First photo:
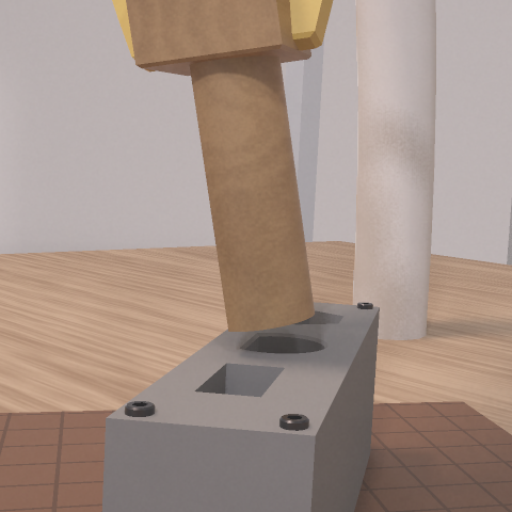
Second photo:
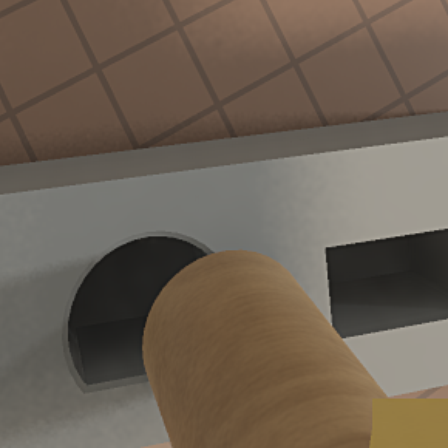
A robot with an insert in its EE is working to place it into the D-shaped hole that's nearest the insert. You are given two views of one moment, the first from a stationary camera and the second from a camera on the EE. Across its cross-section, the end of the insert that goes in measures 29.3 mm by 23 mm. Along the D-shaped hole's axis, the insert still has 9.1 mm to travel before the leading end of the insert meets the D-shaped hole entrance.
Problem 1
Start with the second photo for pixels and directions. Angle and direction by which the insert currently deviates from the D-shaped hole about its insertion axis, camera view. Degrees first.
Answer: 2° clockwise
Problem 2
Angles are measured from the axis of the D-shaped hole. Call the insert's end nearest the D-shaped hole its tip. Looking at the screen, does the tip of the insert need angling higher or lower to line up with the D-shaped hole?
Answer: Lower
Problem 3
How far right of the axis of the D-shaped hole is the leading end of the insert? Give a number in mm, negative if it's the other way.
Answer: +11.7
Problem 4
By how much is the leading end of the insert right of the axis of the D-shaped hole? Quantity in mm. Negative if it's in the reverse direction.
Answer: +11.7
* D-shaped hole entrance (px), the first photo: [278, 342]
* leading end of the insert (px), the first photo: [266, 319]
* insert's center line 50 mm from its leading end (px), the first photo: [243, 154]
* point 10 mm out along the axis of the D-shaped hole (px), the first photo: [279, 311]
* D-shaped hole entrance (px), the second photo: [153, 323]
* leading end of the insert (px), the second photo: [227, 334]
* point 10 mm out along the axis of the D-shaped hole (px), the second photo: [160, 337]
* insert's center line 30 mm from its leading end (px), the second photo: [274, 420]
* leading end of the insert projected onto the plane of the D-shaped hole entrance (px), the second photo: [218, 323]
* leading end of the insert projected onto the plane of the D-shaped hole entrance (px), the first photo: [264, 349]
